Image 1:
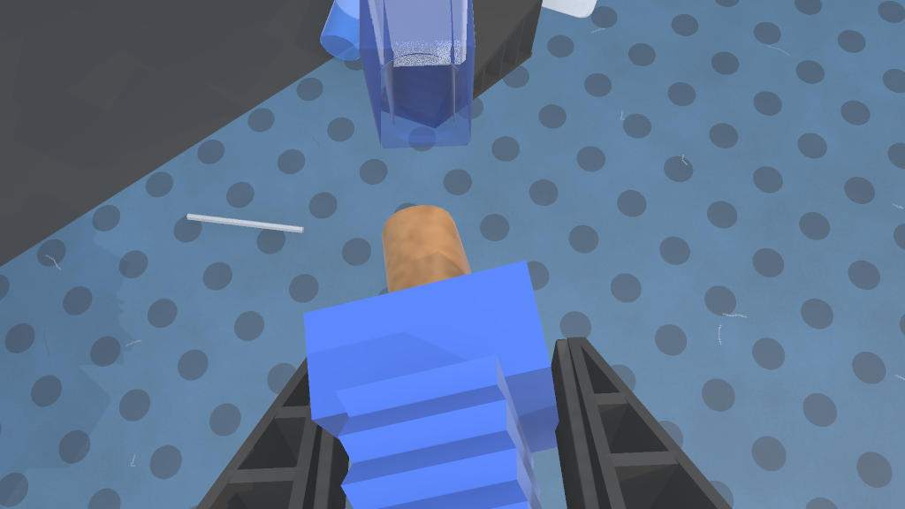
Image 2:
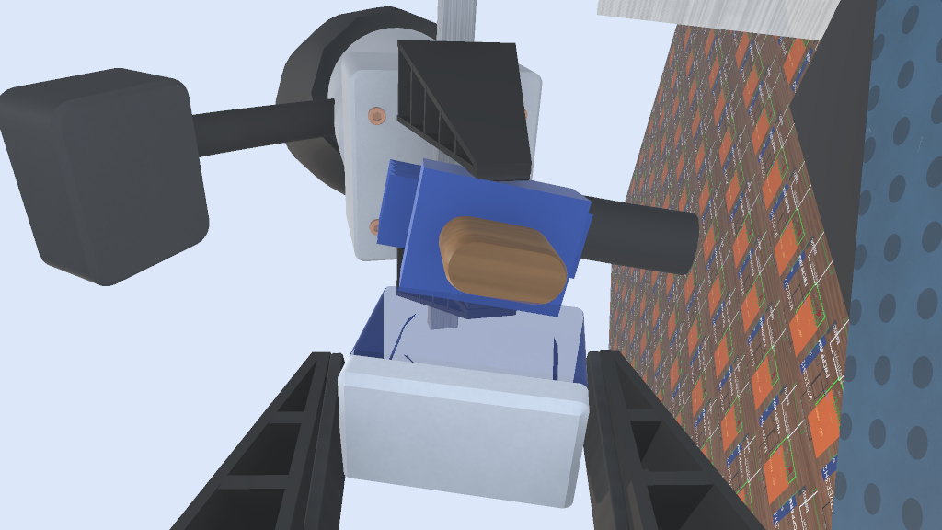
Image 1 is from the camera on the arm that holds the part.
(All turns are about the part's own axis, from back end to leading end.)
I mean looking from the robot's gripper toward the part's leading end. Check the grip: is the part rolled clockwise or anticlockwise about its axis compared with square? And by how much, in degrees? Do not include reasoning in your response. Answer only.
anticlockwise, 10.3°
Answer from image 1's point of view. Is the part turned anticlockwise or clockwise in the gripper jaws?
anticlockwise
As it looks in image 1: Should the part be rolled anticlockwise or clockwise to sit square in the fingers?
clockwise
